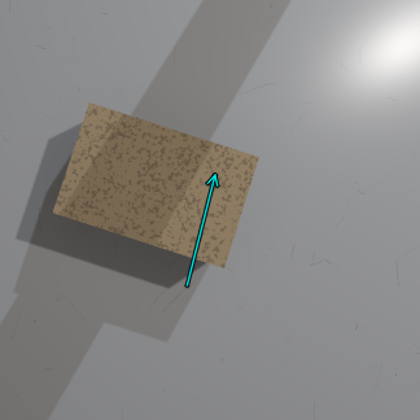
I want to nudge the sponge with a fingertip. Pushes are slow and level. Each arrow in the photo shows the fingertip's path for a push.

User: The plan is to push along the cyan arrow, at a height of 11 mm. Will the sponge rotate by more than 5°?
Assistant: Yes
